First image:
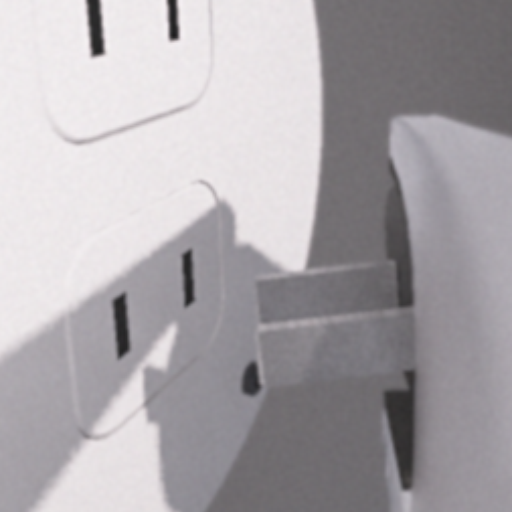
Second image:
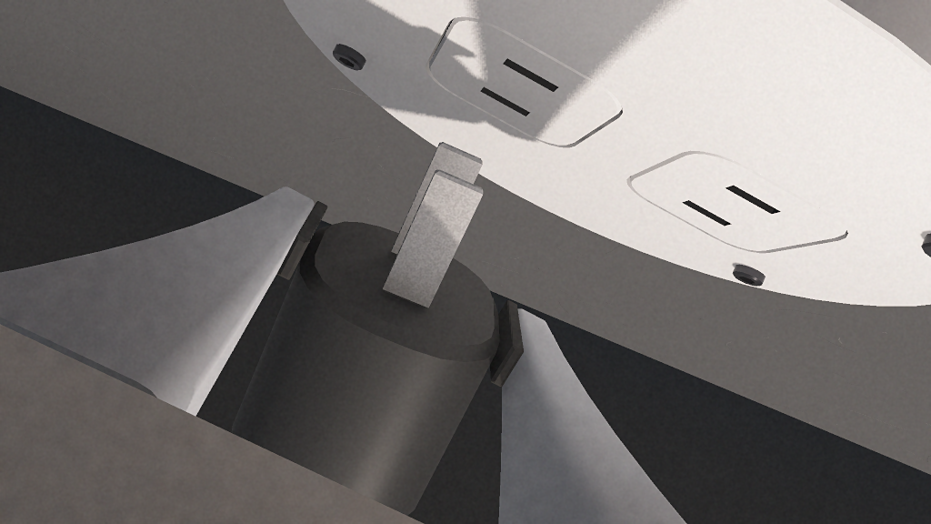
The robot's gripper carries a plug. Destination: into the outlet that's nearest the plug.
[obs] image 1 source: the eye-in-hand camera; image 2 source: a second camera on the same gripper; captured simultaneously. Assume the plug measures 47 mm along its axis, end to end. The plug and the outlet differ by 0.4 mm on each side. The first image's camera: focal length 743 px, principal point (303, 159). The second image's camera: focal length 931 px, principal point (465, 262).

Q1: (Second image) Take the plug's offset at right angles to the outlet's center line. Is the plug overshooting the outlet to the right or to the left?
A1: left

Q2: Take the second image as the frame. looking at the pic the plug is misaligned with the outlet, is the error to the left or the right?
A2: to the left

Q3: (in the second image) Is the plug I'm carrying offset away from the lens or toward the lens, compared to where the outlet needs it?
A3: It's offset away from the lens.

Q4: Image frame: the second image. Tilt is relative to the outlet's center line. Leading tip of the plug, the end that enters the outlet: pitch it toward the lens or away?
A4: Away

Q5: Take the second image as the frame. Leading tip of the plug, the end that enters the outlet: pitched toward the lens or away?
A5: Toward the lens
